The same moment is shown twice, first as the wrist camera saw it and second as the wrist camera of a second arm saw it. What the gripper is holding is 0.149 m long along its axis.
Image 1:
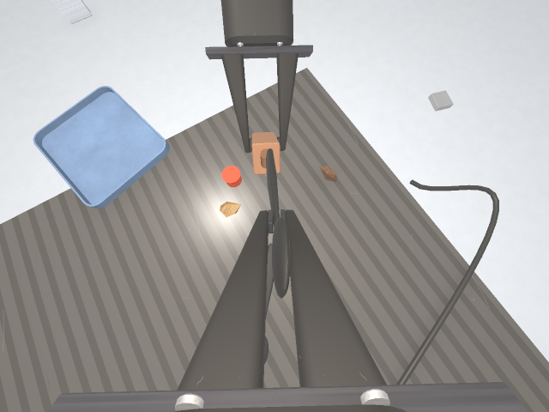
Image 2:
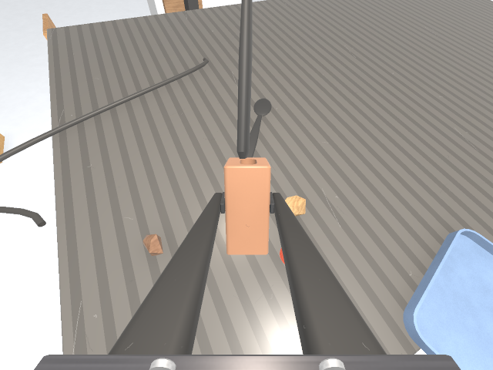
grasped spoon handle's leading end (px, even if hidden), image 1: [269, 154]
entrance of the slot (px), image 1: [265, 158]
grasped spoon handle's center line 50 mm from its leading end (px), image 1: [271, 177]
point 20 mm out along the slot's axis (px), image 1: [267, 165]
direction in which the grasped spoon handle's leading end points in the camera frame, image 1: [-0.06, -0.52, 0.85]
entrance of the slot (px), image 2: [248, 161]
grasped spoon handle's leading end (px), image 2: [243, 158]
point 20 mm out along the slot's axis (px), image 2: [248, 127]
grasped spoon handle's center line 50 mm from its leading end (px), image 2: [245, 64]
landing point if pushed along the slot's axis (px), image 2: [243, 163]
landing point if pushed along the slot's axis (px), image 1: [268, 153]

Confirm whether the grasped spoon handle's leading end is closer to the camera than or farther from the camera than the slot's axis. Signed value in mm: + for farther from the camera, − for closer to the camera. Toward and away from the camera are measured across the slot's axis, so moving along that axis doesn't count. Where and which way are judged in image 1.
-4.1

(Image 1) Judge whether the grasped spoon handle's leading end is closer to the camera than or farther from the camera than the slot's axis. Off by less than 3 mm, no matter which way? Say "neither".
closer

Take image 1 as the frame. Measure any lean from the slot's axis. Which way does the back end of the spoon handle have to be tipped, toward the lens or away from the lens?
Toward the lens

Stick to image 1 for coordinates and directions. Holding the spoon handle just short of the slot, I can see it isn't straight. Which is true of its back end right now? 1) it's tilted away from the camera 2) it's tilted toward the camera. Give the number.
1

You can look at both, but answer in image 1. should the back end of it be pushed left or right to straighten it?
right

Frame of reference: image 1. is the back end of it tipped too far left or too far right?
left

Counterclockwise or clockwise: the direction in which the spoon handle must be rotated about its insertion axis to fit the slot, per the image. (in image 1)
counterclockwise

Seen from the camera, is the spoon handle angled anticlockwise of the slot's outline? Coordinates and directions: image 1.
No

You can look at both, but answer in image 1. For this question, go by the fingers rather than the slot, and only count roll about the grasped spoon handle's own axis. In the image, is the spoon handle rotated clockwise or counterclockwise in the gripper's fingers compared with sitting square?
clockwise

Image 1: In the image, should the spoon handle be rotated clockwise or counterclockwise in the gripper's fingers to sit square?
counterclockwise

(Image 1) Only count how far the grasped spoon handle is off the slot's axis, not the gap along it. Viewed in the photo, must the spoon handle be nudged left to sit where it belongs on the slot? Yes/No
Yes

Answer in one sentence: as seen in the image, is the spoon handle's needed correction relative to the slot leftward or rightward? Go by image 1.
Its needed correction is leftward.

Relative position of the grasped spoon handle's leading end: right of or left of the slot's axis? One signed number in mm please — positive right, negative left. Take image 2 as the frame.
-3.1

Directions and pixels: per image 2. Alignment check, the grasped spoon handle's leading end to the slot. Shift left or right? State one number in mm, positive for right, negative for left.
3.1
